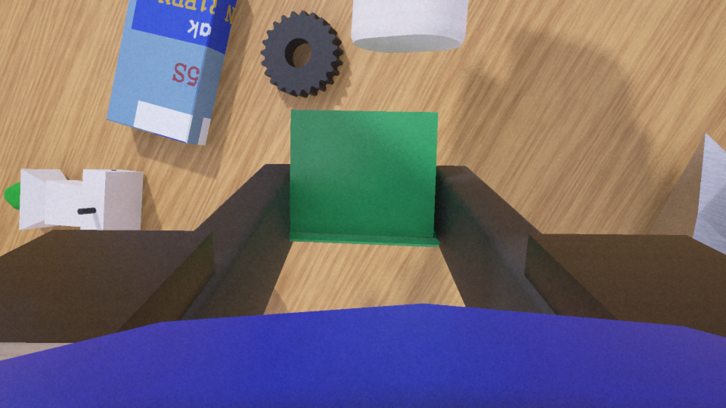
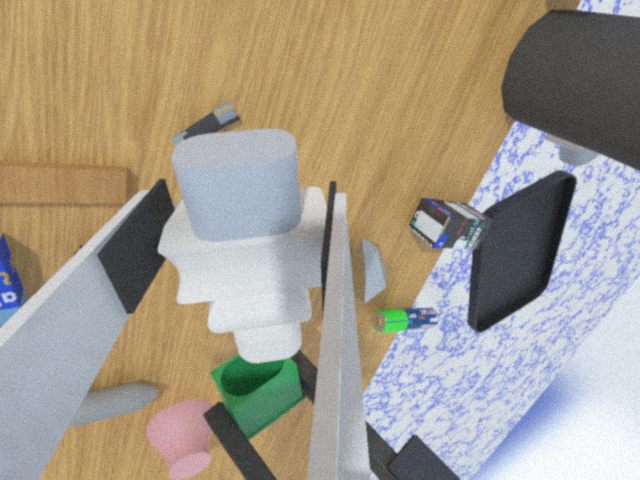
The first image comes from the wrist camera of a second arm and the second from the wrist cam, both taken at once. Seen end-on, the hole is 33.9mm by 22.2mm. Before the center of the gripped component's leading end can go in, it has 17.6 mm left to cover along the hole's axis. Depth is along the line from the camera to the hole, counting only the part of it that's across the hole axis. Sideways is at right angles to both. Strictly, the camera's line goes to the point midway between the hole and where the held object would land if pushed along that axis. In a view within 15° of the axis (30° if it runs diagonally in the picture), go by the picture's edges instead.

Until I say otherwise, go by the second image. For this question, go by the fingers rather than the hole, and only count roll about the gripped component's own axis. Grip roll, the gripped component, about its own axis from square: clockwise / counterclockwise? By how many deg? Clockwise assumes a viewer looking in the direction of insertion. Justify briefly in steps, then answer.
Across its tip, its midline runs from (240, 349) to (299, 341)
Square in the fingers, that would run from (241, 343) to (299, 346)
So it's rolled about 13° counterclockwise
Answer: Counterclockwise, 13°
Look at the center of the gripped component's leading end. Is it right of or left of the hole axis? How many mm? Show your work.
Tip at (270, 345), hole at (253, 368)
Gap along the axis ≈ 17.6 mm
Pushed straight in, it lands at (275, 365)
Its miss has a component of 22.5 px right
Scale that way ≈ 2.02 px/mm
Offset = 22.5 / 2.02 = 11.1 mm
Answer: Right, 11.1 mm
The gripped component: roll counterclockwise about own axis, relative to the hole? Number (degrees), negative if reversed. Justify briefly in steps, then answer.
Across its tip, its midline runs from (240, 349) to (299, 341)
Matched to the hole, that would run from (243, 361) to (294, 330)
So it's rolled about 28° clockwise
Answer: -28
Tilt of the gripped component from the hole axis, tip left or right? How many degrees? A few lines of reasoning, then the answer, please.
Tip at (270, 345)
50 mm back along its center line: (256, 268)
If it were straight, that would be at (251, 270)
The difference has a component of 5.7 px right
At about 2.55 px/mm, that's 5.7 / 2.55 = 2.2 mm
Its back end leans asin(2.2 / 50) = 3° that way, so its tip points left
Answer: Left, 3°
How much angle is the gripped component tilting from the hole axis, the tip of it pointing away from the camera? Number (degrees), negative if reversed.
-1
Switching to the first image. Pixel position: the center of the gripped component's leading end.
(405, 44)
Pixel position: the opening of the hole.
(367, 114)
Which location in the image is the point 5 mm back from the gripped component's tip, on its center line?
(407, 24)
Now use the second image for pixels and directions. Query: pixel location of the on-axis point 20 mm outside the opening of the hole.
(245, 345)
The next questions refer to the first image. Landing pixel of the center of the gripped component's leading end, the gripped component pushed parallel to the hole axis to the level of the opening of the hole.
(403, 113)
